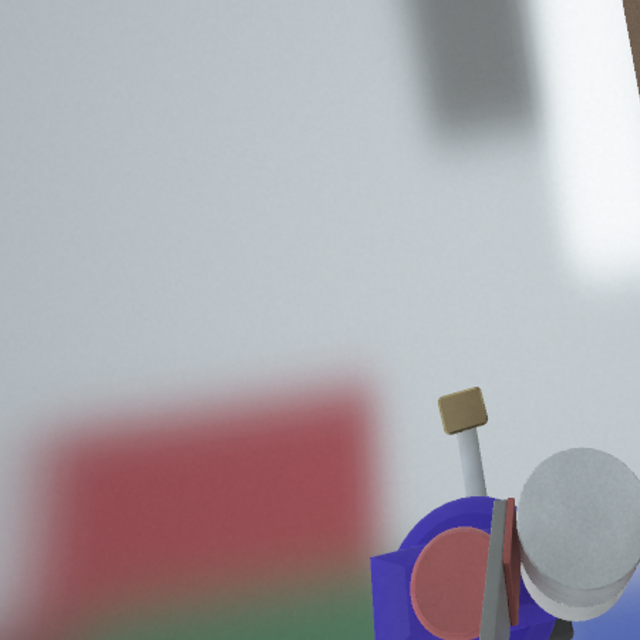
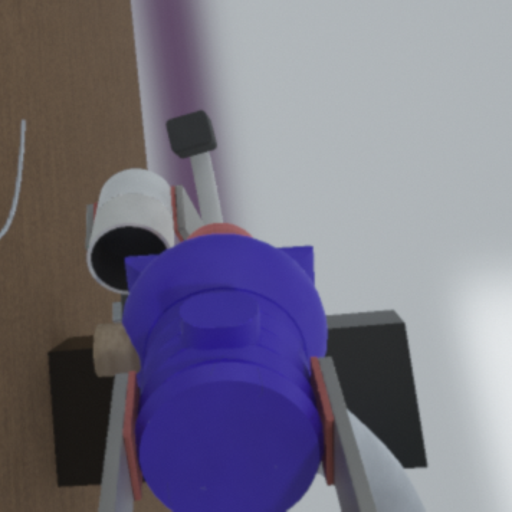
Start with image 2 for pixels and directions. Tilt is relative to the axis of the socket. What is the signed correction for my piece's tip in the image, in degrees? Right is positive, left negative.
-3°
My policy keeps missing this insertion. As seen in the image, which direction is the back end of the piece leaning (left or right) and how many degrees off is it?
Left, 3 degrees
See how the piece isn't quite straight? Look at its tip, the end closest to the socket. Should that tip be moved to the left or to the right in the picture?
Left
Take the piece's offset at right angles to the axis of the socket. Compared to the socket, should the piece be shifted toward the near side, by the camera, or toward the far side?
Toward the far side, 5.2 mm.
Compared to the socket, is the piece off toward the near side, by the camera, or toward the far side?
Toward the near side, 5.2 mm.
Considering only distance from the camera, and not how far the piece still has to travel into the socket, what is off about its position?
It is too close to the camera
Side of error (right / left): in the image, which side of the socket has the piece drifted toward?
Right
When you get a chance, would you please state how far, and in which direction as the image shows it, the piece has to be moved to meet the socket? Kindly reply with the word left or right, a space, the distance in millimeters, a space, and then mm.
left 31.9 mm
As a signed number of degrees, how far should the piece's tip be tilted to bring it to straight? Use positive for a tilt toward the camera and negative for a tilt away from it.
+7°
